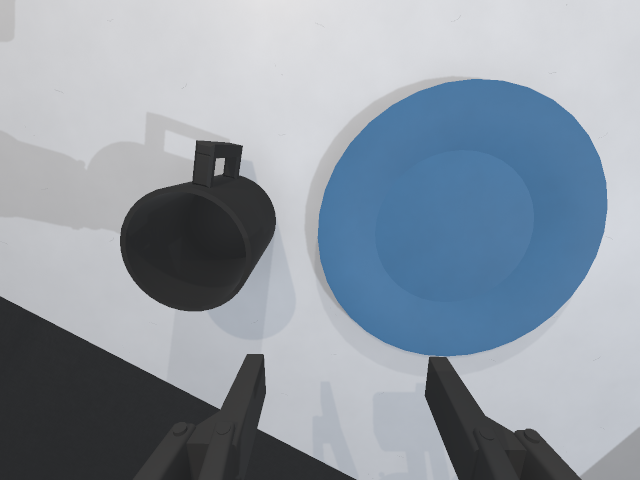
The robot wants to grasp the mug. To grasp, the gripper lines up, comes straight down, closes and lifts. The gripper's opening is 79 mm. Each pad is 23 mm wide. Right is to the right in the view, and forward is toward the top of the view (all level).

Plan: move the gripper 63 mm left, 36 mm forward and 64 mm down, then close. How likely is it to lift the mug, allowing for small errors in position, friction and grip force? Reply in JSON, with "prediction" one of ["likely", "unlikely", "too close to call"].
{"prediction": "too close to call"}
